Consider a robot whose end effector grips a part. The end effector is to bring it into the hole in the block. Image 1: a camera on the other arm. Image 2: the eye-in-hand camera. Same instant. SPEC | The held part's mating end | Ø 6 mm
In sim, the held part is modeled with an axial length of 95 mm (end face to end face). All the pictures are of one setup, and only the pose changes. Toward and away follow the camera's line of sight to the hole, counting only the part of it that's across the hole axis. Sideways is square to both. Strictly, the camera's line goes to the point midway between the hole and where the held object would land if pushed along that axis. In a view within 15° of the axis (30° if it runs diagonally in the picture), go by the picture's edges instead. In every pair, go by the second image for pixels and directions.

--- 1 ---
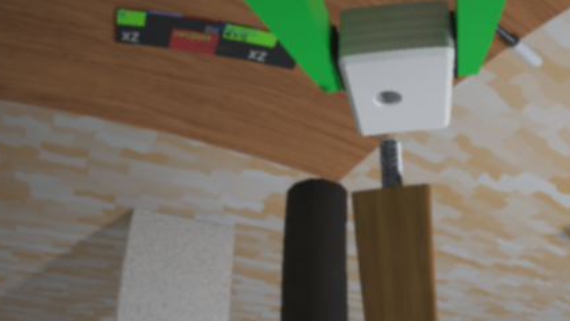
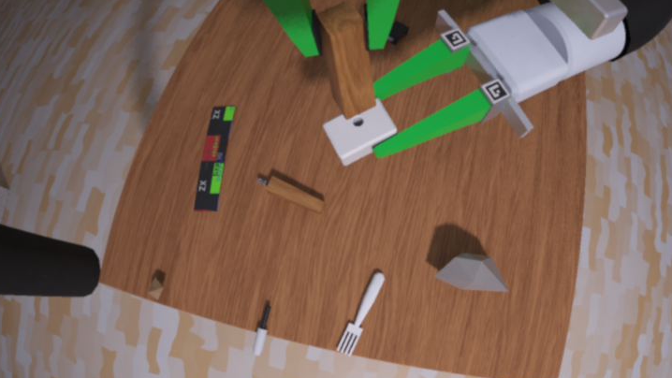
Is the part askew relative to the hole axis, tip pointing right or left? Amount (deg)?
0 degrees
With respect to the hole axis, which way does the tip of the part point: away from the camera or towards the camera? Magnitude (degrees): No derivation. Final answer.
0 degrees
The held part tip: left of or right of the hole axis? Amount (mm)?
0.0 mm
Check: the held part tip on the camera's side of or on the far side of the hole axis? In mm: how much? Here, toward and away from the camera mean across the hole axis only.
0.0 mm
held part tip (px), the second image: (356, 112)
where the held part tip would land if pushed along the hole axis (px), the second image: (357, 121)

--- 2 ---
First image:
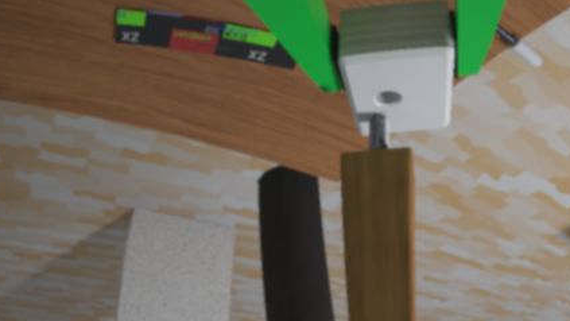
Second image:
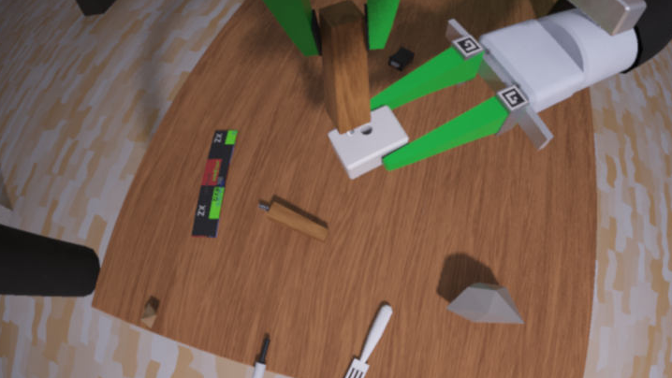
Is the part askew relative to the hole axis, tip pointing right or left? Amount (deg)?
3 degrees left
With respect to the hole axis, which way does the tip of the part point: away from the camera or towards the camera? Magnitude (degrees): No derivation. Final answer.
3 degrees towards
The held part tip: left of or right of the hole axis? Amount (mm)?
10.2 mm left
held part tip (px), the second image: (349, 131)
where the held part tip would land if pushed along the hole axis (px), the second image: (349, 131)

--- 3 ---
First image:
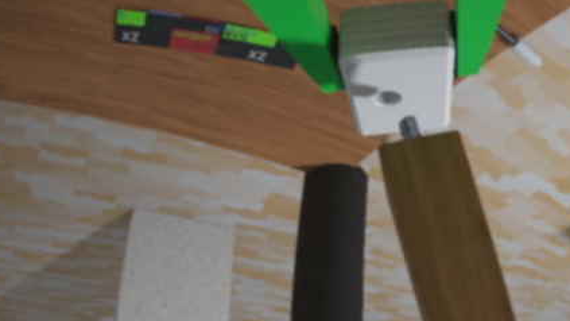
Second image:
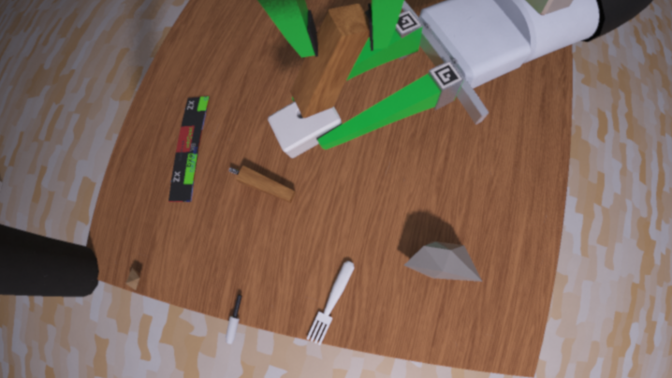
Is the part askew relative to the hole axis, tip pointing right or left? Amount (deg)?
20 degrees left
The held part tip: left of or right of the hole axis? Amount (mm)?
3.4 mm right
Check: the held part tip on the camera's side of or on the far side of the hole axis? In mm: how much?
5.9 mm to the camera's side
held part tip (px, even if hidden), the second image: (306, 110)
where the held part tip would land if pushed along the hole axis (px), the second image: (310, 117)

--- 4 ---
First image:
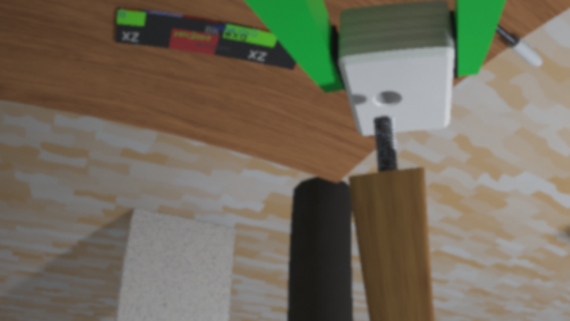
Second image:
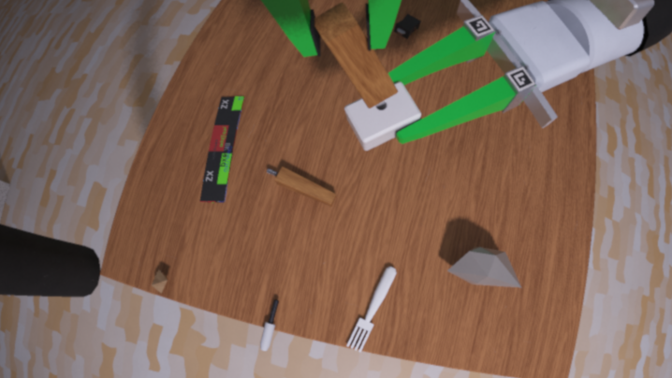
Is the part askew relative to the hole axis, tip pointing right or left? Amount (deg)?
11 degrees right
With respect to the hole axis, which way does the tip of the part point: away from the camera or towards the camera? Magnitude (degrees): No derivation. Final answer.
7 degrees away
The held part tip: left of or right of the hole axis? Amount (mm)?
0.4 mm right
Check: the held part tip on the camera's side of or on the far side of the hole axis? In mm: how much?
1.7 mm to the far side
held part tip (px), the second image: (381, 97)
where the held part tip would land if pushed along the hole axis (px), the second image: (381, 102)
